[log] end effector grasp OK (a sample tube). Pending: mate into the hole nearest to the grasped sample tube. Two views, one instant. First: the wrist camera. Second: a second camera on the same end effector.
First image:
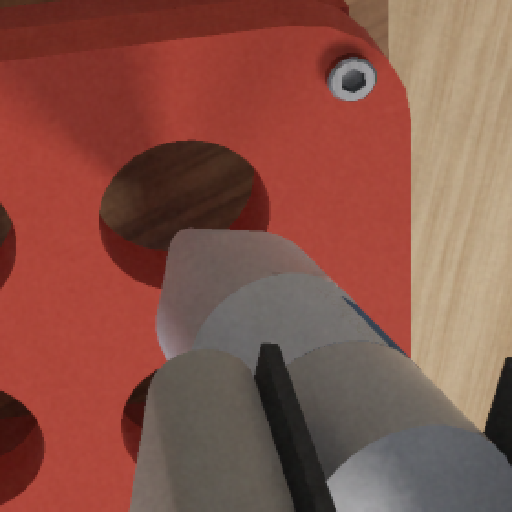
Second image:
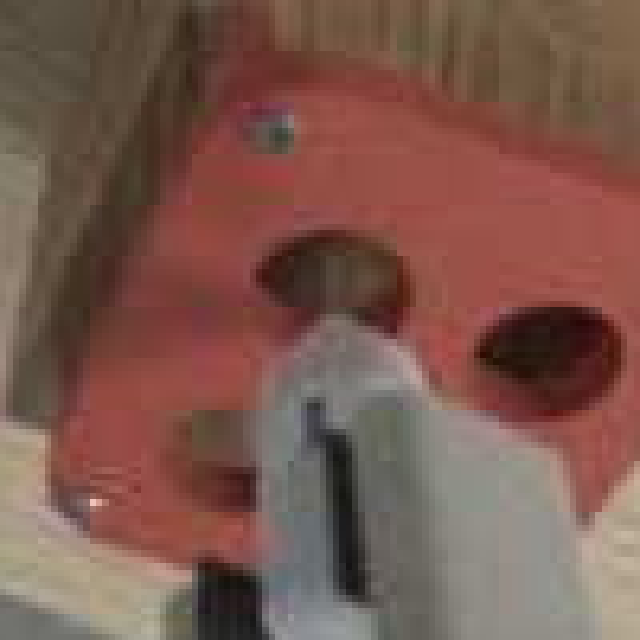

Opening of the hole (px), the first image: x=184, y=217
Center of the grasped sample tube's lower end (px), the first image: x=188, y=246
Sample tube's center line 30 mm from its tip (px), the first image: x=330, y=425
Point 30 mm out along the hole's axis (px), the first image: x=247, y=421
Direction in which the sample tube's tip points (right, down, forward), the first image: [-0.18, -0.29, 0.94]
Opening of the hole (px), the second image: x=330, y=297
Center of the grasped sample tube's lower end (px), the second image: x=335, y=330
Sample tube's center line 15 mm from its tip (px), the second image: x=343, y=412
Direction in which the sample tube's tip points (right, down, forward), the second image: [0.03, -0.28, 0.96]
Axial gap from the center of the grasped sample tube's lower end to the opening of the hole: 4 mm
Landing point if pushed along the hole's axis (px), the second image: x=333, y=301
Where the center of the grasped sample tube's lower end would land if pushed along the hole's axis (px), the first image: x=181, y=221

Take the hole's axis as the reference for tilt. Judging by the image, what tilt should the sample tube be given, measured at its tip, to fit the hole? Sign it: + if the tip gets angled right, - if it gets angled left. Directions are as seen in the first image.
11.2°

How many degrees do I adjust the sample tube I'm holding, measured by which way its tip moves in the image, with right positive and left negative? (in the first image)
11.2°

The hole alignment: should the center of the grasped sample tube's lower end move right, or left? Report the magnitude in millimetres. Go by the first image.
0 mm

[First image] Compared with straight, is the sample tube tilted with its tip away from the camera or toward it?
It's tilted with its tip away from the camera.

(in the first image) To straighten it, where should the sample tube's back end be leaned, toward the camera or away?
It should be leaned away from the camera.
